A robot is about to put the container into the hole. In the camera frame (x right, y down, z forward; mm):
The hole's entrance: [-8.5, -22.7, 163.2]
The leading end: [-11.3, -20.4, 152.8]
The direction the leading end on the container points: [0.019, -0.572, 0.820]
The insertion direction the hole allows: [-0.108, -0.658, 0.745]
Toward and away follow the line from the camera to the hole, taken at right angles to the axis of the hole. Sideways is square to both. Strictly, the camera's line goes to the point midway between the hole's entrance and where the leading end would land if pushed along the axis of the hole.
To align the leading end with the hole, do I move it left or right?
right
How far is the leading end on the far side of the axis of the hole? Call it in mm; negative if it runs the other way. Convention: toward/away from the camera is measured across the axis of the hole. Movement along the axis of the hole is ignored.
-5
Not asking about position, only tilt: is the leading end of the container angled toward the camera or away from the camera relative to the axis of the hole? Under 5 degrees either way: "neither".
away
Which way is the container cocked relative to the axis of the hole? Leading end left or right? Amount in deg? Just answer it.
7 degrees right
